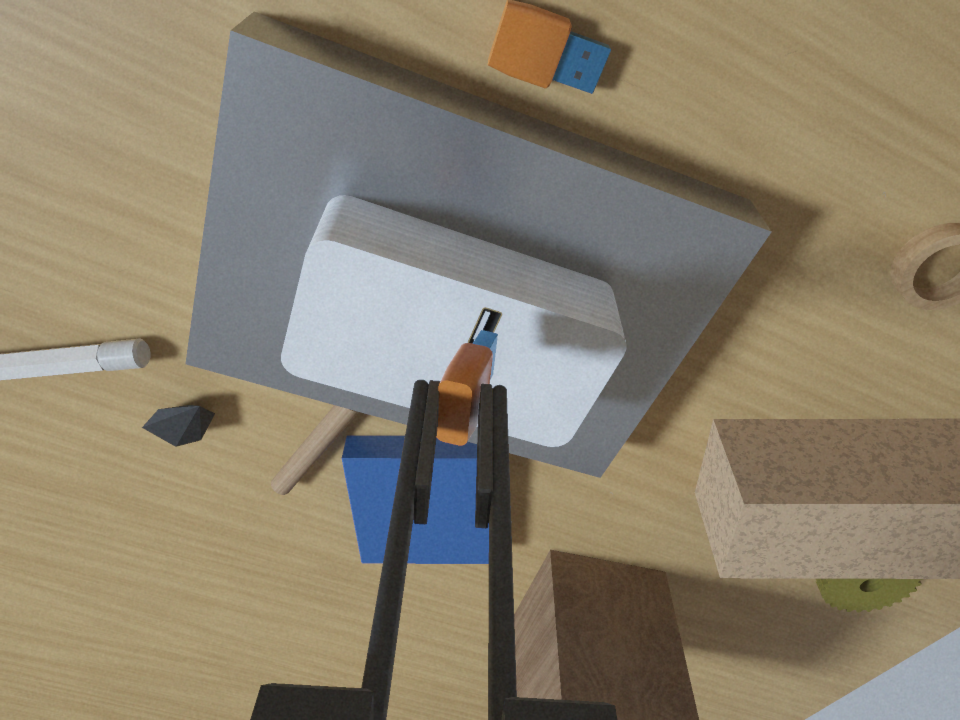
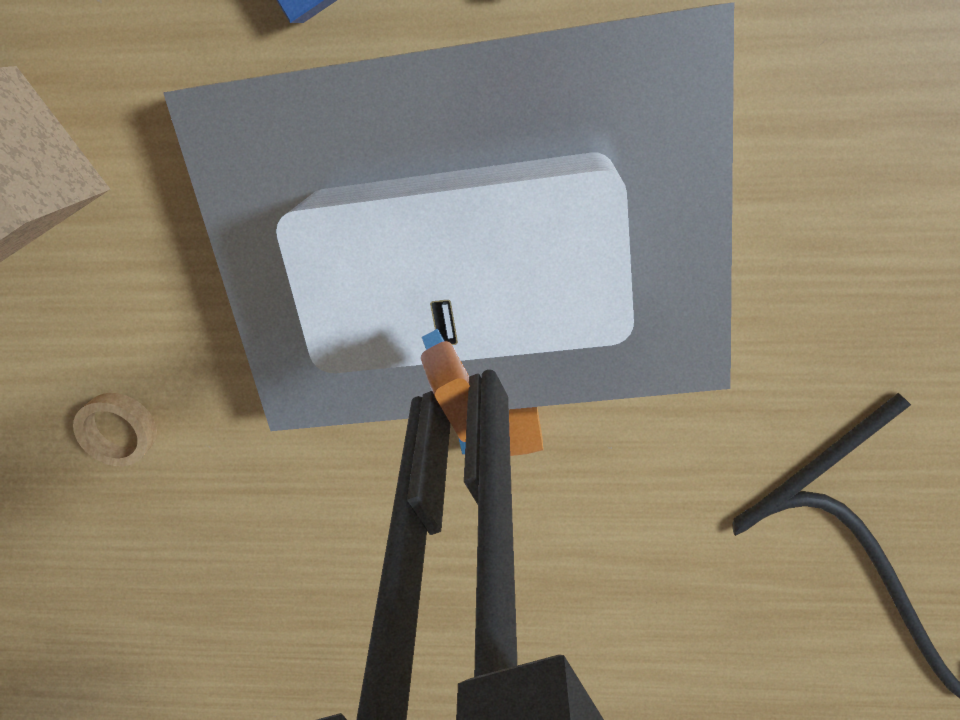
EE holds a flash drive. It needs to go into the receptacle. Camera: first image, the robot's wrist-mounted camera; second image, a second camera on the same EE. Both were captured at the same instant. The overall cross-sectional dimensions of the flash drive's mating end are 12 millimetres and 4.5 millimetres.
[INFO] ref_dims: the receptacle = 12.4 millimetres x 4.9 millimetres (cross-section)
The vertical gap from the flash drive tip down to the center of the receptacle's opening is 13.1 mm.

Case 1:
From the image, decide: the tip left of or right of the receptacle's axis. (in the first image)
right
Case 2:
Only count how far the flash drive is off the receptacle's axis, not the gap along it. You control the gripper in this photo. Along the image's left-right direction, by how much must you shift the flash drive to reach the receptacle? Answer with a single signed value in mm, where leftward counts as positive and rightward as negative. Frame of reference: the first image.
+1 mm
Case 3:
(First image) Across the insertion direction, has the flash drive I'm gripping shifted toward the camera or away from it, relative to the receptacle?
It has shifted toward the camera.
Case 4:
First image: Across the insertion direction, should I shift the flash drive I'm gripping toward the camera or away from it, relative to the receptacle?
I should shift it away from the camera.
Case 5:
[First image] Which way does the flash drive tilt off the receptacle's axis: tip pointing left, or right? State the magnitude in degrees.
14.0° right
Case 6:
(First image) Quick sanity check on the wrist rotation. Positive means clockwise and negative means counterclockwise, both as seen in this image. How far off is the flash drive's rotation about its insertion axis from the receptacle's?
-16.1°
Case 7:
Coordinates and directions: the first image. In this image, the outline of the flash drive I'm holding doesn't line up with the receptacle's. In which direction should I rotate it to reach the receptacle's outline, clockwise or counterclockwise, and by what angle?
Clockwise, 16.1°.
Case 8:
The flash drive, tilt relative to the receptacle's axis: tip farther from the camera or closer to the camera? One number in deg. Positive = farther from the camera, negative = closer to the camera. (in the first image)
+9.4
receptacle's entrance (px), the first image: (484, 328)
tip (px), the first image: (487, 352)
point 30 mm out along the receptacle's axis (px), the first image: (483, 403)
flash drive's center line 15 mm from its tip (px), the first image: (470, 381)
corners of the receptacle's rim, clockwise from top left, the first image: (484, 307), (501, 313), (485, 348), (468, 343)
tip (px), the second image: (439, 351)
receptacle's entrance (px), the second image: (444, 323)
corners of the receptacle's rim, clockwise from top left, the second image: (431, 302), (449, 300), (456, 343), (439, 345)
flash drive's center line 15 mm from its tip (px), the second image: (450, 379)
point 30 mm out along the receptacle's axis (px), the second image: (429, 374)
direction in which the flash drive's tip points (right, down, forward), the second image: [-0.22, -0.45, 0.87]
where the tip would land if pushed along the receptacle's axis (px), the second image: (445, 330)
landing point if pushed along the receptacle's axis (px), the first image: (487, 322)
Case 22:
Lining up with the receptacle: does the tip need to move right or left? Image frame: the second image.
left
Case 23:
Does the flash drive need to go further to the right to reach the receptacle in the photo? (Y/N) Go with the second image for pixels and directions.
N
